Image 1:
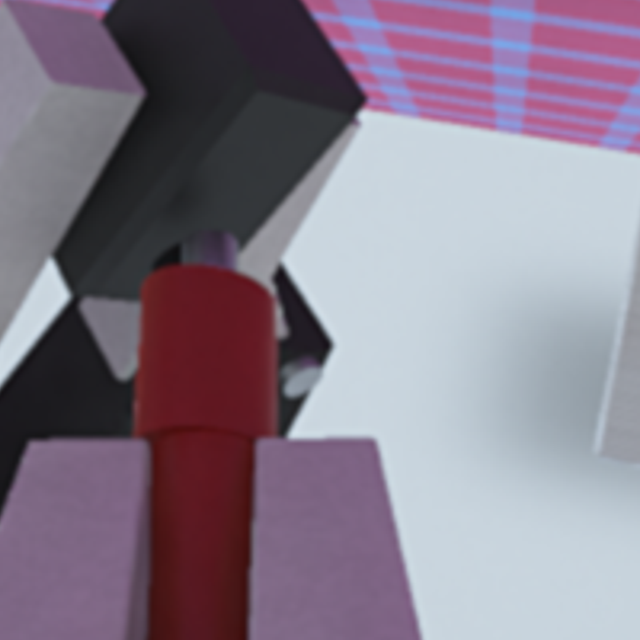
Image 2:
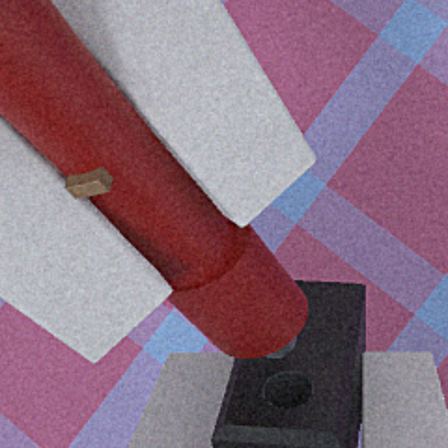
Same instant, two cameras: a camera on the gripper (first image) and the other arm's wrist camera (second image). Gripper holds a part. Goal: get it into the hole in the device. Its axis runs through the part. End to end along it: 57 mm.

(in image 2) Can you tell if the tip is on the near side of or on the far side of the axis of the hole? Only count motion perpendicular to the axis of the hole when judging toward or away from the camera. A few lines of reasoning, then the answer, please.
Image 2: tip at (279, 341), hole at (288, 389)
Image 1: tip at (210, 244), hole at (181, 261)
Let g be the gap along the axis, d the offset away from image 2's camera, and s the offset to the right in image 2
s ≈ -0.4 mm
In image 2 it looks 5.2 mm out along the axis: 0.69 g + 0.73 d = 5.2
In image 1 it looks -0.1 mm out along the axis: 0.84 g - 0.42 d + 0.34 s = -0.1
Solving: g = 2.4 mm, d = 4.8 mm
So: far side

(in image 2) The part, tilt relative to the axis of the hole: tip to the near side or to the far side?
far side

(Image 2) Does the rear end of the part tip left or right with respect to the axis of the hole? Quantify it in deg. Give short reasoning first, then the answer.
Tip at (279, 341)
30 mm back along its center line: (119, 163)
If it were straight, that would be at (252, 79)
The difference has a component of 137.1 px left
At about 12.54 px/mm, that's 137.1 / 12.54 = 10.9 mm
Its rear end leans asin(10.9 / 30) = 21° that way, so its tip points right
So: 21° left

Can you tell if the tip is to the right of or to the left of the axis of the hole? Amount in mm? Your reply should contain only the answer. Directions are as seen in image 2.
0.4 mm left
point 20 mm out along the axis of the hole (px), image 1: (287, 461)
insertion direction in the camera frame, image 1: [-0.42, -0.77, 0.48]
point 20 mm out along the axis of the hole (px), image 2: (272, 233)
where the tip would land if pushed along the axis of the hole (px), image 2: (280, 357)
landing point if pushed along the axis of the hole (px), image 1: (198, 221)

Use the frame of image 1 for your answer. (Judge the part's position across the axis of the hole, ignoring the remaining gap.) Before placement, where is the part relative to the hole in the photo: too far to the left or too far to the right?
It's too far to the right.
